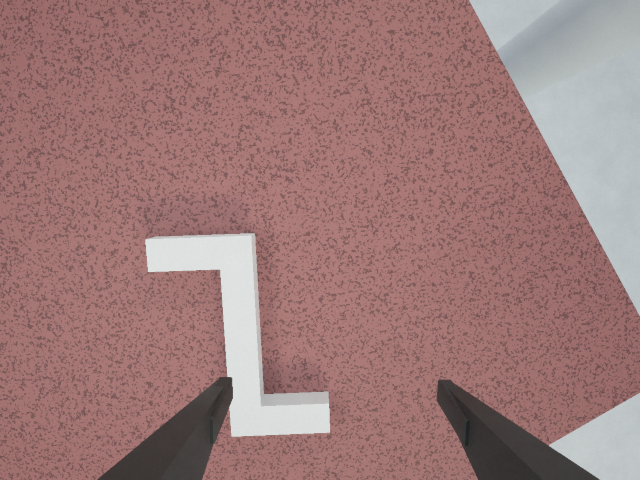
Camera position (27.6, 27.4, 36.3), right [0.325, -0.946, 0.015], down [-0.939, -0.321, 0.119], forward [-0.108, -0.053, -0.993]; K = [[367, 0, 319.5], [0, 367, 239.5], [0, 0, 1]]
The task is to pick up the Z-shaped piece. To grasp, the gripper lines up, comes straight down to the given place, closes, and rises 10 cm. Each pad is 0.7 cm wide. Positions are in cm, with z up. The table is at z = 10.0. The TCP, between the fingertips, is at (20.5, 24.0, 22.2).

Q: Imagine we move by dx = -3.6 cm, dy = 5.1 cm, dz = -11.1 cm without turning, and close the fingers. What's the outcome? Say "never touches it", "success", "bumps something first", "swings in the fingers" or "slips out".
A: success
